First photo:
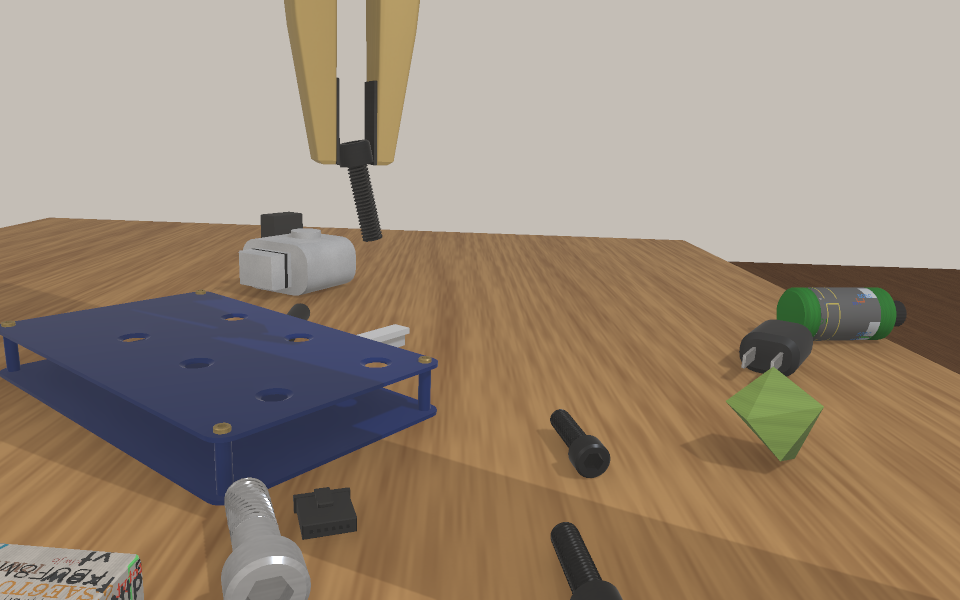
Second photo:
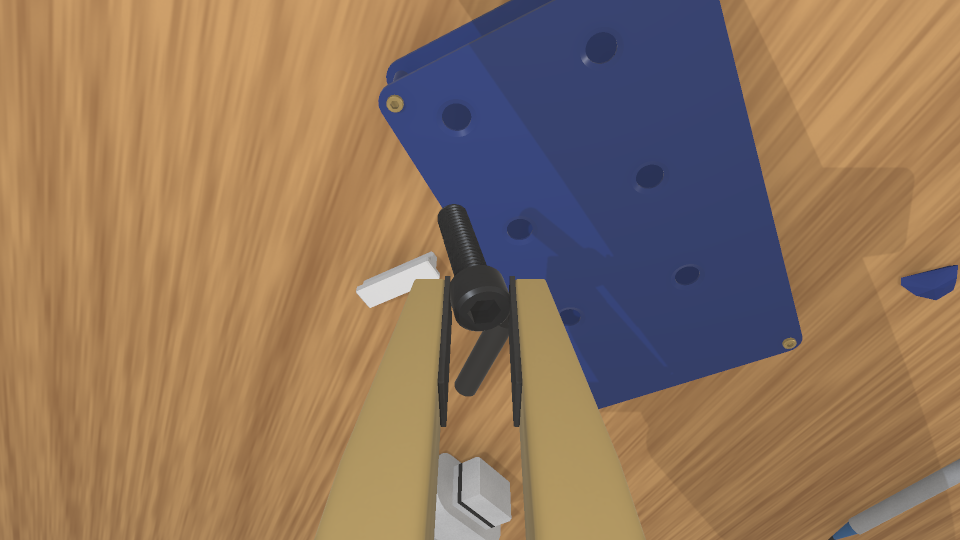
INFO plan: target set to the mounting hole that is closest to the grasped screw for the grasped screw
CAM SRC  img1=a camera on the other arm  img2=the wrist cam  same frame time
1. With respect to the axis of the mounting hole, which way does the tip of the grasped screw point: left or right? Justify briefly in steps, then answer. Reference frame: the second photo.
Tip at [452, 216]
30 mm back along its center line: [477, 291]
If it were straight, that would be at [447, 294]
The difference has a component of 30.2 px right
At about 4.66 px/mm, that's 30.2 / 4.66 = 6.5 mm
Its back end leans asin(6.5 / 30) = 13° that way, so its tip points left
So: left
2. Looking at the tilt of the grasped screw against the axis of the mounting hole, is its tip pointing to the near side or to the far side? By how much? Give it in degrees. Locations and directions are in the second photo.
1 deg to the far side
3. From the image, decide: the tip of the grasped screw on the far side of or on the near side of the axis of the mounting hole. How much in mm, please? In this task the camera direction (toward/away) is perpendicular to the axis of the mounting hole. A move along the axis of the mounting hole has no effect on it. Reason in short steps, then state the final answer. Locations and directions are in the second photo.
The second photo: tip at [452, 216], mounting hole at [456, 118]
The first photo: tip at [372, 239], mounting hole at [376, 362]
Let g be the gap along the axis, d the offset away from the second photo's camera, and s the offset to the right in the second photo
s ≈ 0.6 mm
In the second photo it looks 24.1 mm out along the axis: 0.42 g + 0.91 d = 24.1
In the first photo it looks 46.8 mm out along the axis: 0.95 g + 0.31 d - 0.07 s = 46.8
Solving: g = 47.9 mm, d = 4.4 mm
So: 4.4 mm to the far side
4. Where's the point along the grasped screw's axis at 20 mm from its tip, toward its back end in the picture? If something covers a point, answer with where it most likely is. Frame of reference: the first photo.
[361, 187]
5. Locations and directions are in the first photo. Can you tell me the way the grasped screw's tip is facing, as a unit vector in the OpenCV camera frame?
[0.15, 0.93, 0.32]
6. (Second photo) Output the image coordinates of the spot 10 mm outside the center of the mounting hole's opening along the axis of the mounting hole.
[455, 132]
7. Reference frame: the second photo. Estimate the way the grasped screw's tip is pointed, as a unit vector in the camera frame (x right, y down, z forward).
[-0.22, -0.60, 0.77]
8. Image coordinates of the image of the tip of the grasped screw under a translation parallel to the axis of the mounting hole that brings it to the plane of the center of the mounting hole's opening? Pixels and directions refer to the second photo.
[457, 131]
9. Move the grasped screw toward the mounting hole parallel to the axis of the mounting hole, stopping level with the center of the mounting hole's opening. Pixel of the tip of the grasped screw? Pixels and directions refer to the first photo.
[372, 358]
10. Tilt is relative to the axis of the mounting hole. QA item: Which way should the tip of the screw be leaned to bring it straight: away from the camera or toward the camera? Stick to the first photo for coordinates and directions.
The tip should be leaned 4° toward the camera.
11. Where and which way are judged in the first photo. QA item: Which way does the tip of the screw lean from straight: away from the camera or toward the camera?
The tip leans 4° away from the camera.
